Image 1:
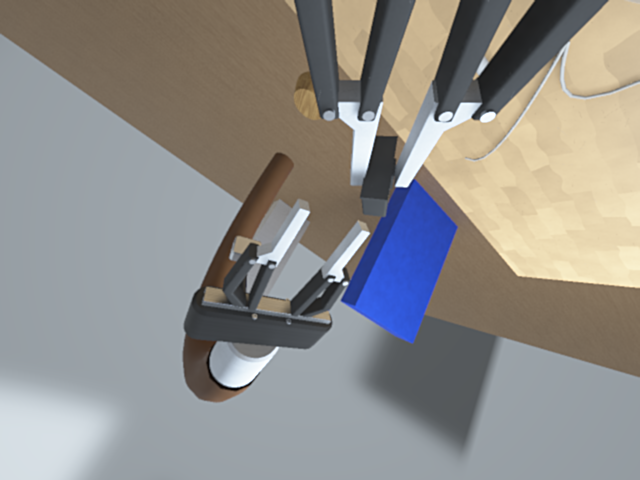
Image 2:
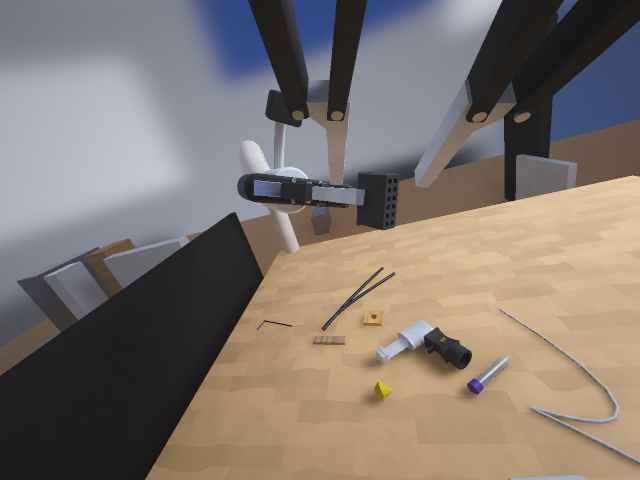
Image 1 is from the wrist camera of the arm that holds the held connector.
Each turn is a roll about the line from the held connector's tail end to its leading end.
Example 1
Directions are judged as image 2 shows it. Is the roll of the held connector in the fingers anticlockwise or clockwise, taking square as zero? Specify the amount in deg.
anticlockwise, 9 degrees
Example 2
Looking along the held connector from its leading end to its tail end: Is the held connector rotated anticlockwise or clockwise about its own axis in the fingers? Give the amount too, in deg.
anticlockwise, 9 degrees
